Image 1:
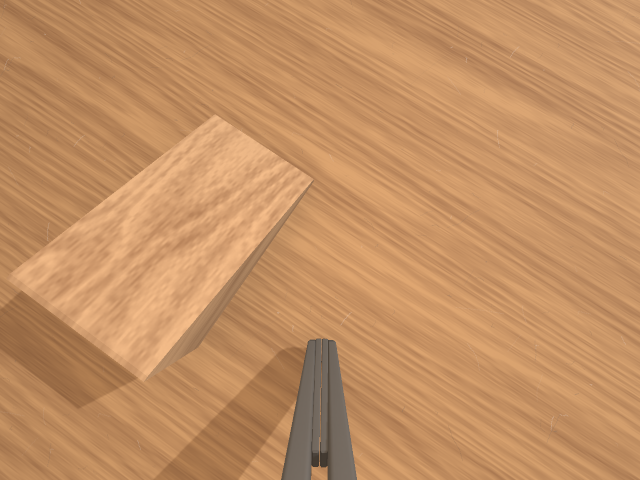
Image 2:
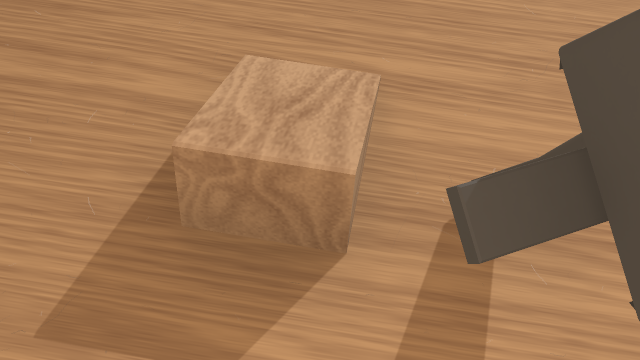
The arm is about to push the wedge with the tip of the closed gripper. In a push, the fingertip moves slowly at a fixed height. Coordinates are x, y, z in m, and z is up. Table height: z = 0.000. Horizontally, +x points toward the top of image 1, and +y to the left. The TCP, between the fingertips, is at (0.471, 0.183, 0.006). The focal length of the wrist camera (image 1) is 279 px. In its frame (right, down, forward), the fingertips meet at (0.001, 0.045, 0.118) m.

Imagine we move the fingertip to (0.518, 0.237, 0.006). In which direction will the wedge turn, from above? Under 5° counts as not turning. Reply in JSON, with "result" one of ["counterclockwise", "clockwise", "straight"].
{"result": "counterclockwise"}
